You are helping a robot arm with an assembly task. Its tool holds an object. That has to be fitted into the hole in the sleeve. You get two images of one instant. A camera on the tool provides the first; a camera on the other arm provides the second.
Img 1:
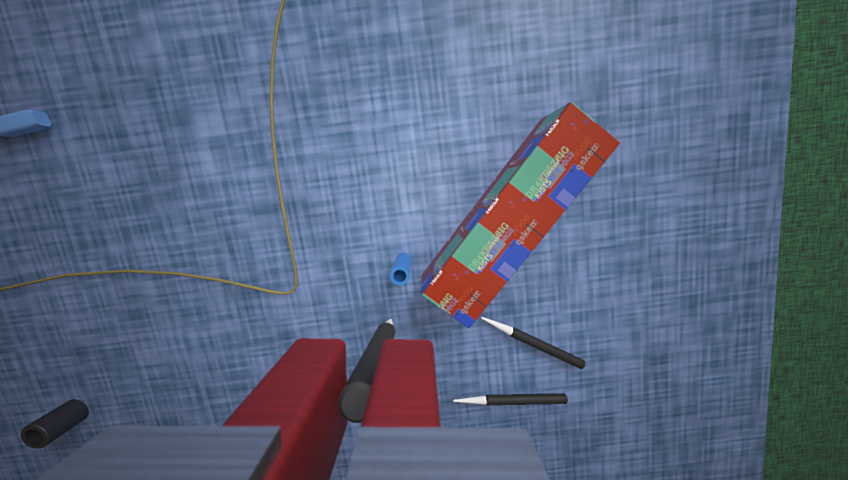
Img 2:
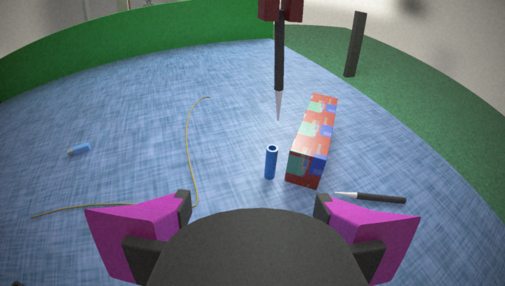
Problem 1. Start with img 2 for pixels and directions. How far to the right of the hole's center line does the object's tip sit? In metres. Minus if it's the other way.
0.0026
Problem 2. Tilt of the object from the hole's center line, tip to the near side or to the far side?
near side
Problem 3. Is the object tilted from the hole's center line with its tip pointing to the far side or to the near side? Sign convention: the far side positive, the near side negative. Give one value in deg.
-14
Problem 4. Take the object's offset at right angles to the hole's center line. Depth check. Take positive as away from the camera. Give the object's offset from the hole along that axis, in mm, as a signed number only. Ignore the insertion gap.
-12.0
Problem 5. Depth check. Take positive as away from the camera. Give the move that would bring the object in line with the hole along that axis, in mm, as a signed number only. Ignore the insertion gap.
+12.0
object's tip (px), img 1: [390, 320]
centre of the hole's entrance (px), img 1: [399, 275]
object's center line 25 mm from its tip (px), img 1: [386, 329]
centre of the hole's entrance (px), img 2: [272, 147]
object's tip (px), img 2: [277, 120]
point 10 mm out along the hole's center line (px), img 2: [273, 140]
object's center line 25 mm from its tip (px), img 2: [278, 94]
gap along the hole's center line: 0.0442 m
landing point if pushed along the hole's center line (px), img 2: [274, 155]
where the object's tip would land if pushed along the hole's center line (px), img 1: [396, 292]
